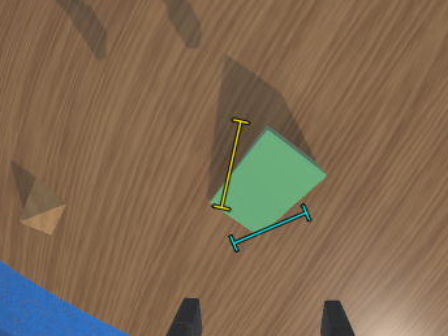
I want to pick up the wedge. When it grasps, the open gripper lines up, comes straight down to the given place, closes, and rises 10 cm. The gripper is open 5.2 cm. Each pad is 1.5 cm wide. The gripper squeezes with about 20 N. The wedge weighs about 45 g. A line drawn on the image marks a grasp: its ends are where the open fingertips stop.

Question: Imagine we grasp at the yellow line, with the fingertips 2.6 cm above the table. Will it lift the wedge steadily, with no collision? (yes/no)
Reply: no
